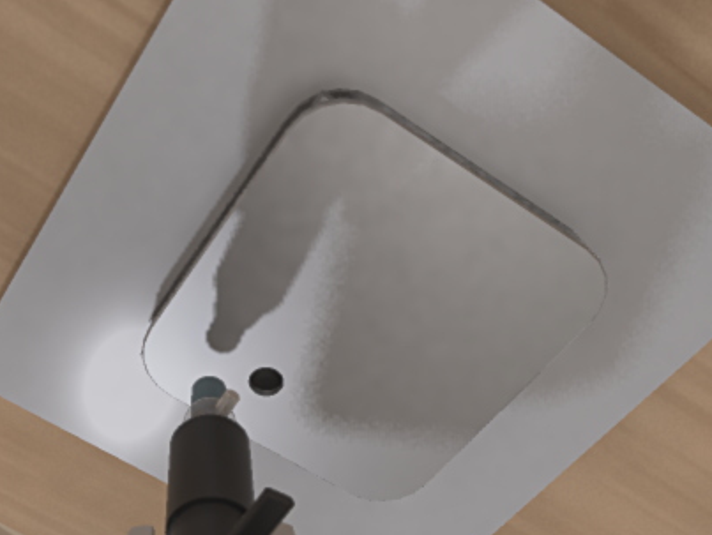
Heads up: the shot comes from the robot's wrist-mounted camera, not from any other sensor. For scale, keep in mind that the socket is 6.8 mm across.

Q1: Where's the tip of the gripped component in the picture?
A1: (209, 389)
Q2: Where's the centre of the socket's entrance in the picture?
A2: (266, 381)
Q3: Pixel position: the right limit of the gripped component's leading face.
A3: (226, 390)
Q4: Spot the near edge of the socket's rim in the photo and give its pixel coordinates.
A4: (267, 367)
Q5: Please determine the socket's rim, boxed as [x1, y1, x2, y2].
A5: [248, 367, 283, 396]
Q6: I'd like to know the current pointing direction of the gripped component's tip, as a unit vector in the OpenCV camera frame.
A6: [-0.02, -0.44, 0.90]
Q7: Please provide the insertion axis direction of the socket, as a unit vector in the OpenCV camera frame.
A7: [0.07, -0.44, 0.89]
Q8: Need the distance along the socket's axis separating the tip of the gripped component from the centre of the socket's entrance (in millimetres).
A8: 8 mm
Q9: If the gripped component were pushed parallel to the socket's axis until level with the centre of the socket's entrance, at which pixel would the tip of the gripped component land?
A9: (212, 365)
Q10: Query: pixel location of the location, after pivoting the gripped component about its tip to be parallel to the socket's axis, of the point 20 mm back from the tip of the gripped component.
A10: (199, 463)
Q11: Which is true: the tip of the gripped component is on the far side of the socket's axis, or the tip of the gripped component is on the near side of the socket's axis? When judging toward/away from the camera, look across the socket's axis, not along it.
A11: Near side
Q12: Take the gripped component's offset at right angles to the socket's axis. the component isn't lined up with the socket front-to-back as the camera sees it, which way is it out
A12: forward, toward the camera
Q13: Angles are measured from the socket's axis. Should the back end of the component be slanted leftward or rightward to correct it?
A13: It should be slanted leftward.
